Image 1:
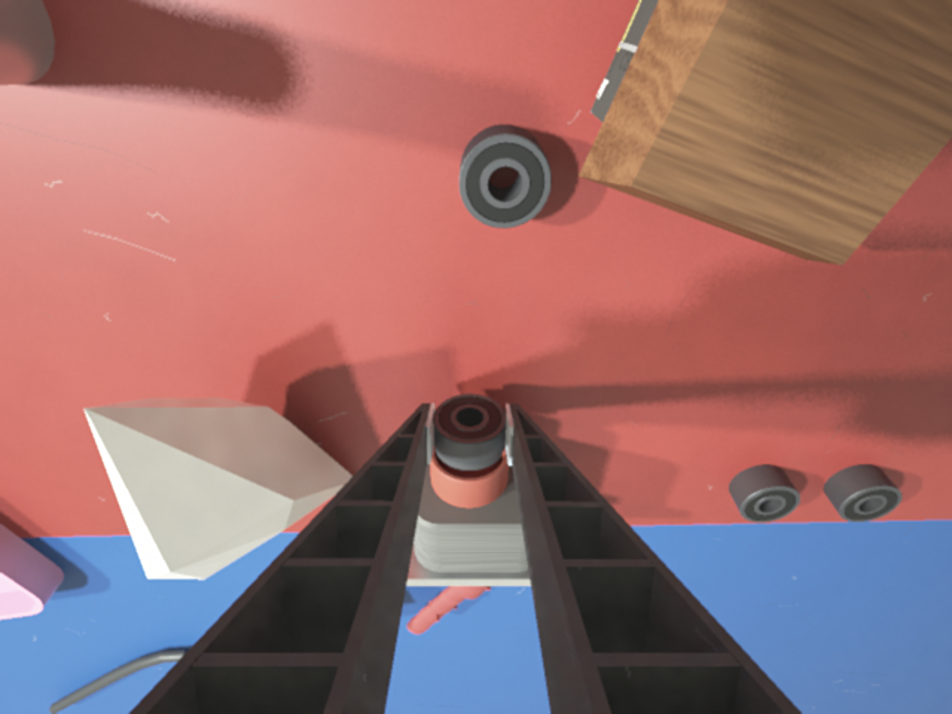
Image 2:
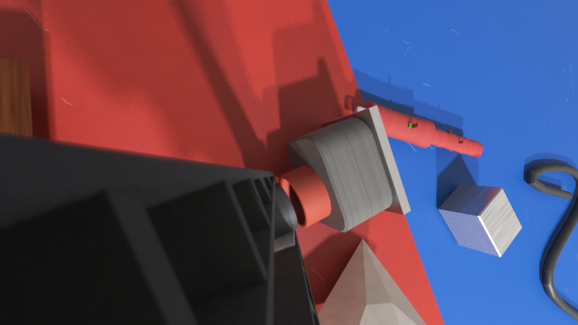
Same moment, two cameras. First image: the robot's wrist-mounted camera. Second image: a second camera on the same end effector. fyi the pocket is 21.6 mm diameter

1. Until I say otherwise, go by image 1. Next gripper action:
It's lined up and straight, so slide it straight in.
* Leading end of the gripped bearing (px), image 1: (469, 442)
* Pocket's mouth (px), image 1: (469, 450)
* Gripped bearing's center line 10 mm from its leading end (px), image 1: (469, 418)
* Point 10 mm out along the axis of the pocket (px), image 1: (469, 426)
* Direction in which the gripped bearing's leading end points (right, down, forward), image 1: [-0.01, 0.81, 0.59]
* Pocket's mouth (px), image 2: (291, 201)
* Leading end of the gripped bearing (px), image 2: (284, 205)
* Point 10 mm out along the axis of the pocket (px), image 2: (270, 211)
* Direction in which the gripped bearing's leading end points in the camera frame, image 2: [0.87, -0.37, 0.33]
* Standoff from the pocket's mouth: 3.4 mm
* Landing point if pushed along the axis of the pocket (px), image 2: (291, 201)
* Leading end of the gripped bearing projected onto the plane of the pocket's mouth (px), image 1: (469, 450)
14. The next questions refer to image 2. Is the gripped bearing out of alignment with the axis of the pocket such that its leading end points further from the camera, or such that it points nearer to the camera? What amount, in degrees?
0 degrees
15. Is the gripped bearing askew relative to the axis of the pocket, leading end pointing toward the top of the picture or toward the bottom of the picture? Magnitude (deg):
0 degrees
